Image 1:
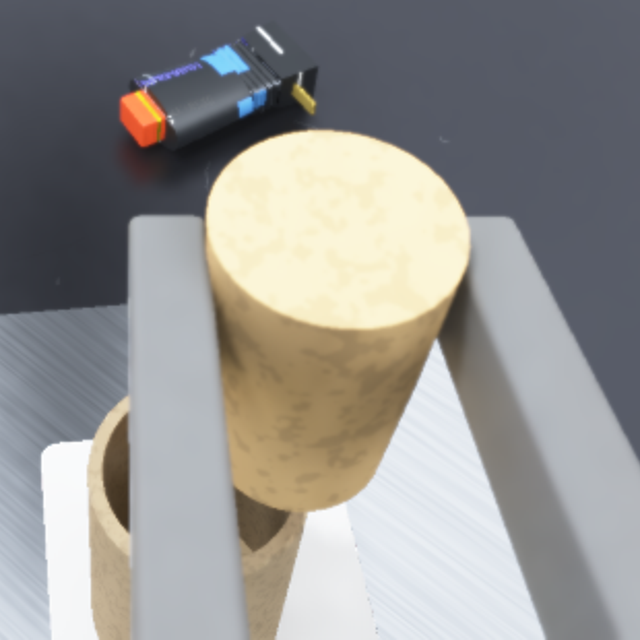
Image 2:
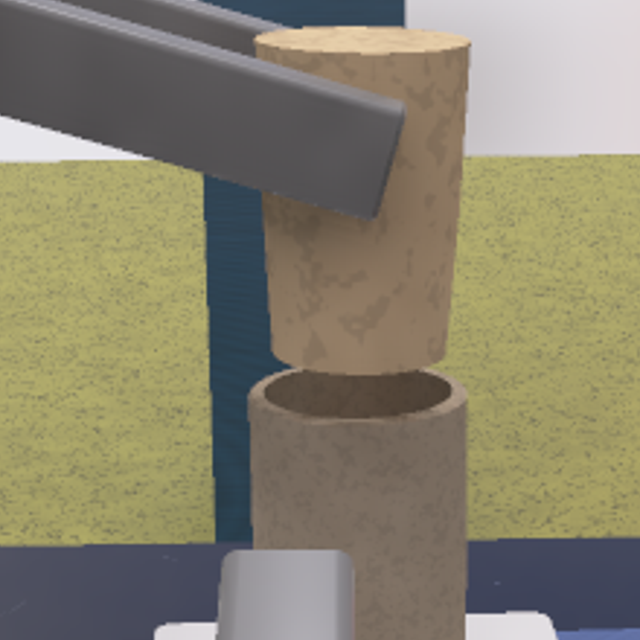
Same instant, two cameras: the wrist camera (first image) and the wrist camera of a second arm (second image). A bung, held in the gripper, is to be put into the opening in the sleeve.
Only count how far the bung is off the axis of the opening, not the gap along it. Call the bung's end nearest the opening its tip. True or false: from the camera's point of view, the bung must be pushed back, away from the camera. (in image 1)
False
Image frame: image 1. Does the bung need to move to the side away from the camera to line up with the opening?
No
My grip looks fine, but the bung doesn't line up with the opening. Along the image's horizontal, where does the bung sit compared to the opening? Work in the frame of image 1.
To the right of it.
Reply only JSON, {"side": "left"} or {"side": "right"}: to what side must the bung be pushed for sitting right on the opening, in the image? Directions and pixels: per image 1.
{"side": "left"}
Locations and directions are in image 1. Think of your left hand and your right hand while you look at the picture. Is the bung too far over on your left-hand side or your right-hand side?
It's too far over on the right-hand side.
